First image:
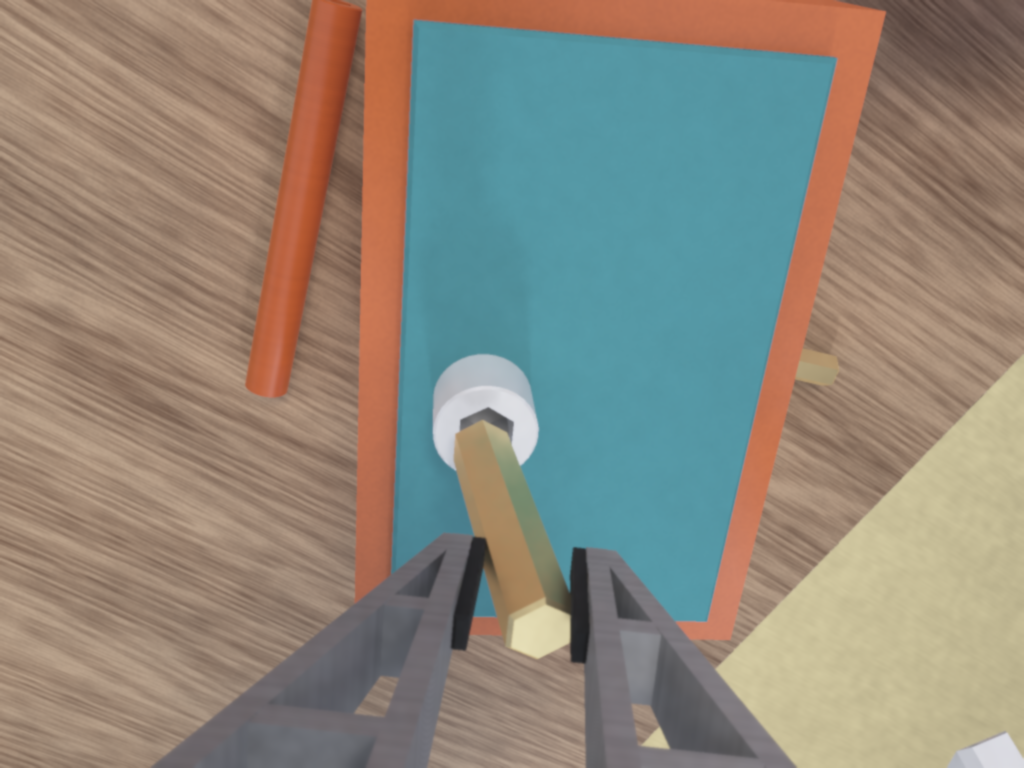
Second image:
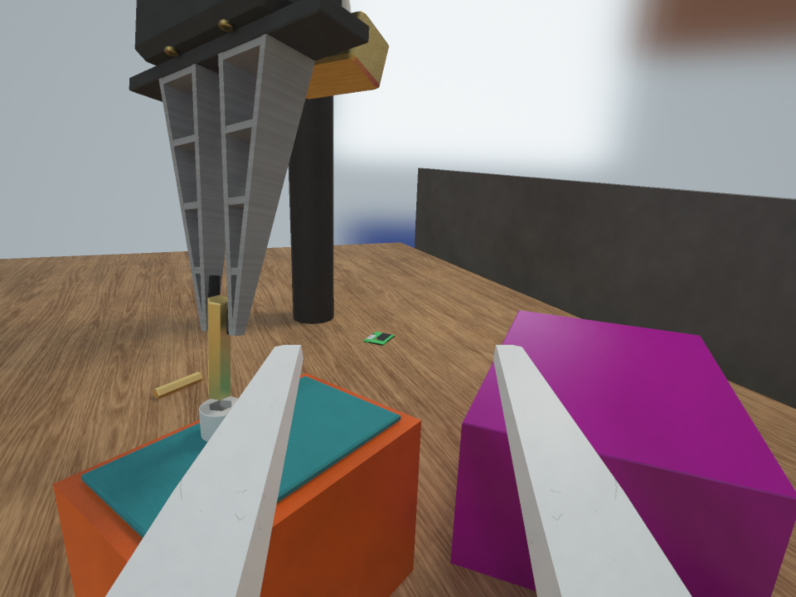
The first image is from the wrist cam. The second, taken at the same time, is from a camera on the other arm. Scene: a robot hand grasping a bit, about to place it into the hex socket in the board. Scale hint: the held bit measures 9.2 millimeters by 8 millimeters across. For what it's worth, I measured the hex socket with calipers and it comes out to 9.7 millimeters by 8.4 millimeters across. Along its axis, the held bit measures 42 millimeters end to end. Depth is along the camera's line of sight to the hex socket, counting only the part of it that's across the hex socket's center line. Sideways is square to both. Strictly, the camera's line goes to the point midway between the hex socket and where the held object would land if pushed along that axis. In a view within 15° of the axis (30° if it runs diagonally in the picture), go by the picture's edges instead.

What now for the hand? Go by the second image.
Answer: Swing the bit's rear end 4° left and 7° away from the camera, pivoting on its leading end. Shift the bit 1.3 mm towards the camera. Then push it straight in.
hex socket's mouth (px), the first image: (486, 434)
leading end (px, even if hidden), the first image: (479, 444)
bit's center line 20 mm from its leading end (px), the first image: (504, 520)
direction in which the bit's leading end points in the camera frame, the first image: [-0.20, -0.46, 0.87]
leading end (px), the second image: (219, 394)
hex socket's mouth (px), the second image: (220, 405)
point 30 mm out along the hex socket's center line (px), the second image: (215, 335)
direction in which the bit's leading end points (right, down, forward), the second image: [-0.13, 0.92, 0.36]
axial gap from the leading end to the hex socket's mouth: 4.1 mm
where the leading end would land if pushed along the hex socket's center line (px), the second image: (220, 403)
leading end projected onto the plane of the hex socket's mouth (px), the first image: (478, 431)
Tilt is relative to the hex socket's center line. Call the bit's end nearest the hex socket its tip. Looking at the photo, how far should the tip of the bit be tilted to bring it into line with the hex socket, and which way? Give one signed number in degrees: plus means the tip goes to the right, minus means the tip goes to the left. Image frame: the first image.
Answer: 7°
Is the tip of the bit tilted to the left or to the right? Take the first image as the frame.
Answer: The tip is tilted to the left.
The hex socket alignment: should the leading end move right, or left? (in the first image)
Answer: right
